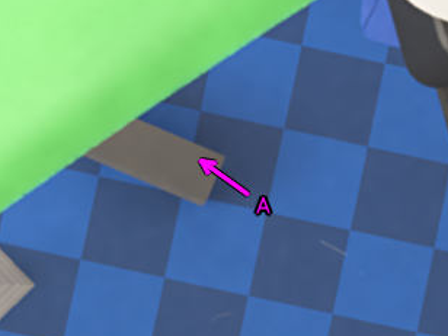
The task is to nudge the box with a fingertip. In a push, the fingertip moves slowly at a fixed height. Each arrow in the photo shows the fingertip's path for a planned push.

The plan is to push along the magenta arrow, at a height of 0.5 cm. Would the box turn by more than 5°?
Yes.
